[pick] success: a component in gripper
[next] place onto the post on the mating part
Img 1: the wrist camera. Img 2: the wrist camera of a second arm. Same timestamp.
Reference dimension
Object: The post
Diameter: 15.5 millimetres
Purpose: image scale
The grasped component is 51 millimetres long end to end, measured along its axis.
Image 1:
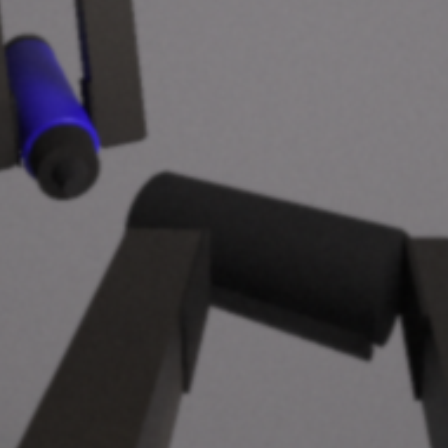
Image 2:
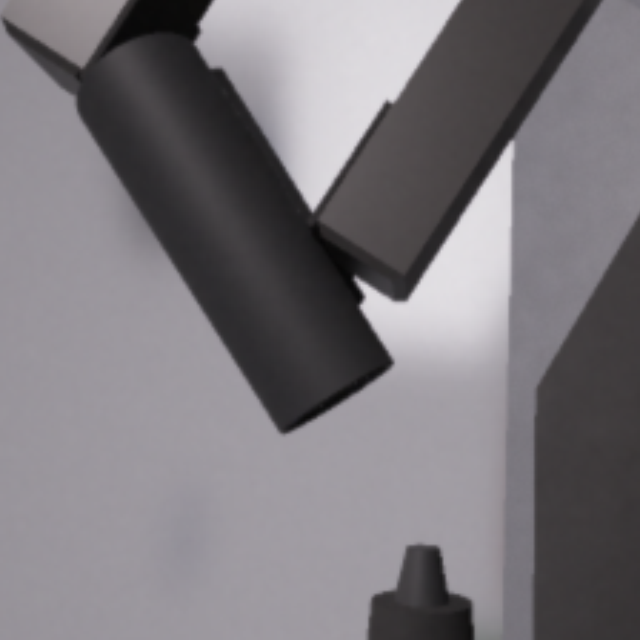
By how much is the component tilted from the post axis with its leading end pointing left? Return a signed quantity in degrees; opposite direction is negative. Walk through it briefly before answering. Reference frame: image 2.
Leading end at (338, 399)
50 mm back along its center line: (142, 88)
If it were straight, that would be at (350, 33)
The difference has a component of 206.0 px left
At about 7.34 px/mm, that's 206.0 / 7.34 = 28.1 mm
Its rear end leans asin(28.1 / 50) = 34° that way, so its leading end points right
Final answer: -34

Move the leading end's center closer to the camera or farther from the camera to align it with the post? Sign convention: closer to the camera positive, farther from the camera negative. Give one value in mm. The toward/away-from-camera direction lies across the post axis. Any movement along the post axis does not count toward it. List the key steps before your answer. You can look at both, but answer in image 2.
Image 2: leading end at (338, 399), post at (423, 547)
Image 1: leading end at (155, 217), post at (74, 186)
Let g be the gap along the axis, d the offset away from image 2's camera, and s the offset to the right in image 2
s ≈ -12.3 mm
In image 2 it looks 19.6 mm out along the axis: 0.99 g + 0.16 d + 0.01 s = 19.6
In image 1 it looks 12.3 mm out along the axis: 0.49 g + 0.86 d - 0.15 s = 12.3
Solving: g = 19.8 mm, d = 0.9 mm
Final answer: +0.9

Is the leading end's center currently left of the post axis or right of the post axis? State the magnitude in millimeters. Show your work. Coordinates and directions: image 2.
Leading end at (338, 399), post at (423, 547)
Gap along the axis ≈ 19.8 mm
Pushed straight on, it lands at (334, 543)
Its miss has a component of 89.2 px left
Scale that way ≈ 7.27 px/mm
Offset = 89.2 / 7.27 = 12.3 mm
Final answer: Left, 12.3 mm
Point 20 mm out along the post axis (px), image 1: (92, 234)
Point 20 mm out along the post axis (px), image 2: (428, 400)
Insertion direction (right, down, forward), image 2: [-0.03, 1.00, 0.01]
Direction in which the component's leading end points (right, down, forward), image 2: [0.53, 0.84, 0.02]
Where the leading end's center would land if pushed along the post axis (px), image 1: (130, 174)
